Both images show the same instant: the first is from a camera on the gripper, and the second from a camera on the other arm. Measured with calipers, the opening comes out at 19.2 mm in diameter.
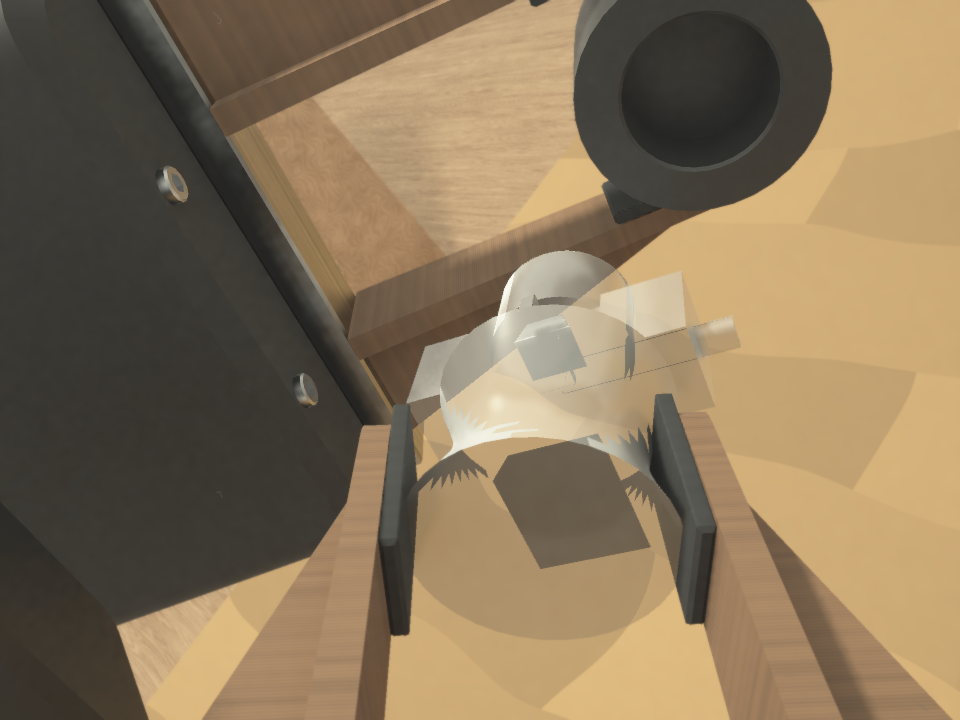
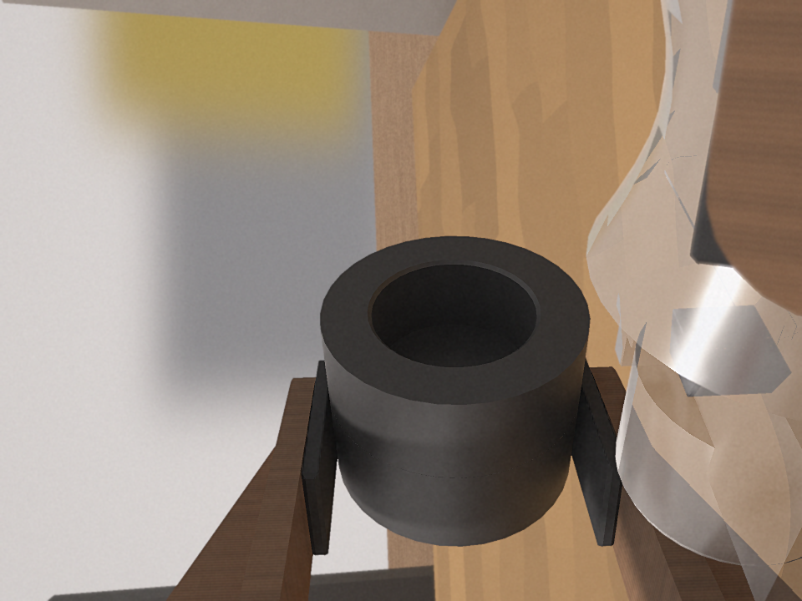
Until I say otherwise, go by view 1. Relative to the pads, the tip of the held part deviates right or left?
Right
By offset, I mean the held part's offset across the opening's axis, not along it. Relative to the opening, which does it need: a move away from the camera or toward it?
toward
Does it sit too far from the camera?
Yes.
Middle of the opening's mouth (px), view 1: (700,95)
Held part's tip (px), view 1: (567,306)
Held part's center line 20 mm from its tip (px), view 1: (558,389)
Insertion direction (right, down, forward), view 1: [0.09, -0.56, 0.82]
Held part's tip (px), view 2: (724,473)
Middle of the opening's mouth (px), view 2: (453,308)
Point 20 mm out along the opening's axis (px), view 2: (454,152)
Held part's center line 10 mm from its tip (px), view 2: (751,397)
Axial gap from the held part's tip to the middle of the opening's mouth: 0.6 mm
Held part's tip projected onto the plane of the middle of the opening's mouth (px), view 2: (722,478)
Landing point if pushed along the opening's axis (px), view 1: (567,304)
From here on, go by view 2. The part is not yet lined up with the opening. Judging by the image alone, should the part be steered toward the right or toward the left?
Toward the left
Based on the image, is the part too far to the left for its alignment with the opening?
No
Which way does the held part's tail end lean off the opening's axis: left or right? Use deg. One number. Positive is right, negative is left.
0
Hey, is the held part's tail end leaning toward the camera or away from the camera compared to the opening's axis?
Toward
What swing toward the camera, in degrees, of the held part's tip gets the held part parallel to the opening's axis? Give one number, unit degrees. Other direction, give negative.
3
